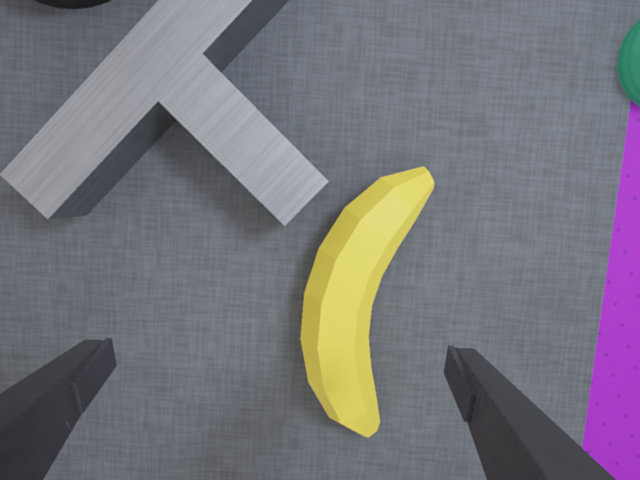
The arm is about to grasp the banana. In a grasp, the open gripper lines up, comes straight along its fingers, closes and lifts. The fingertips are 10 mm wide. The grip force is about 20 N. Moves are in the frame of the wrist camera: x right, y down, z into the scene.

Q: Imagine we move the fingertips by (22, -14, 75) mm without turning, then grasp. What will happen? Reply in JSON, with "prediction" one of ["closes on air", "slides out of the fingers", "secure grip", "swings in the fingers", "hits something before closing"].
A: {"prediction": "secure grip"}
